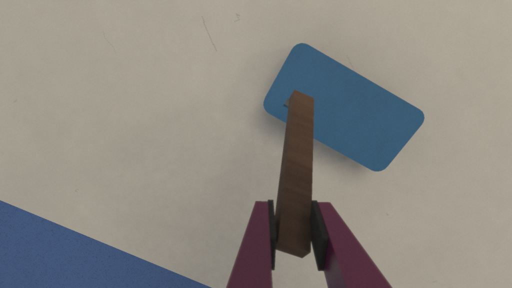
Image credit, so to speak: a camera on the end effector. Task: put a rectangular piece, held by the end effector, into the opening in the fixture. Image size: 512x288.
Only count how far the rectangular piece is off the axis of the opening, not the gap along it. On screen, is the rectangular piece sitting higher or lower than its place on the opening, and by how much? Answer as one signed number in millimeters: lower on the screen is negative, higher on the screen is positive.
+11 mm
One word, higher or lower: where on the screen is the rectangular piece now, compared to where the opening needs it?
higher
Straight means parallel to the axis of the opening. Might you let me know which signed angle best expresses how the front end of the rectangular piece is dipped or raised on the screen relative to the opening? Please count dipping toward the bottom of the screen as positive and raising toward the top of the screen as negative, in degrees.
-24°
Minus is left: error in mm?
3 mm
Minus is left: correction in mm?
-3 mm
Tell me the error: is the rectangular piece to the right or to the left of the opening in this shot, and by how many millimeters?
To the right, 3 millimeters
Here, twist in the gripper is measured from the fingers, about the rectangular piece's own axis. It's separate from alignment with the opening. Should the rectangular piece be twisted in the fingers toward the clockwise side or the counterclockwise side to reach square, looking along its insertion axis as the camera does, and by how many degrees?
the counterclockwise side, 21 degrees
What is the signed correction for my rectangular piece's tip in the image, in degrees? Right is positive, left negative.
-3°
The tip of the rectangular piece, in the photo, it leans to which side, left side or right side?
right
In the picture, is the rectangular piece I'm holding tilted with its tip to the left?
No
